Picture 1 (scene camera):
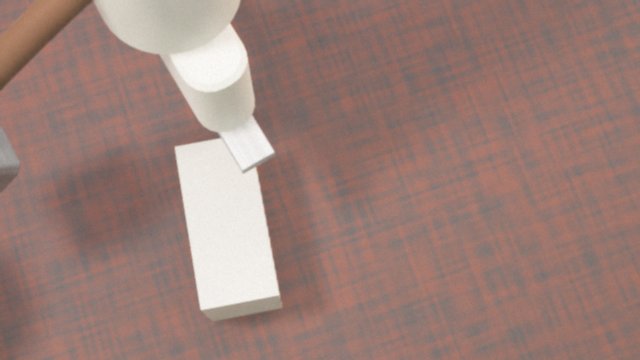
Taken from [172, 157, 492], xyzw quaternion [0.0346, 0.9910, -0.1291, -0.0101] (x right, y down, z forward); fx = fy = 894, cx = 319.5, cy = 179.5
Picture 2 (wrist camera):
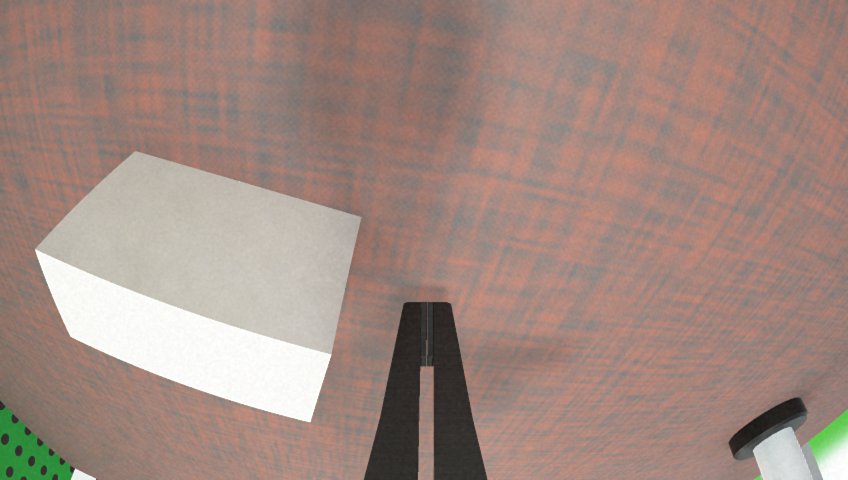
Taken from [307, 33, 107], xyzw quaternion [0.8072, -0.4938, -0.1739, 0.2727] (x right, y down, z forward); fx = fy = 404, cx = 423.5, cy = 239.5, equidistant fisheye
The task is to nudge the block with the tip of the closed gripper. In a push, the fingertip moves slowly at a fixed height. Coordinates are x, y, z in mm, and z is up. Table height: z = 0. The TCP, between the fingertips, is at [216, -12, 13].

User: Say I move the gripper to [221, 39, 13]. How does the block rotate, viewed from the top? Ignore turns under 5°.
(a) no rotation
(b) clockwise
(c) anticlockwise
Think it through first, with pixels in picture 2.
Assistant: The push goes from [427, 306] to [285, 240].
In picture 2, it goes mostly left.
The center of mass is at [205, 278]. Projected to the push's height, it's at [222, 249].
The push's line passes above the center of mass.
Pushing left, above the center of mass, turns it counterclockwise.
Answer: c

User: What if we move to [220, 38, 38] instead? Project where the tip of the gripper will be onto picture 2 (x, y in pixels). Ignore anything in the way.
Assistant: [262, 303]

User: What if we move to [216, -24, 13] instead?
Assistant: [457, 316]

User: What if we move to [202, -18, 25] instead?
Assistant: [420, 361]

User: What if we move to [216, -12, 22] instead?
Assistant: [427, 325]
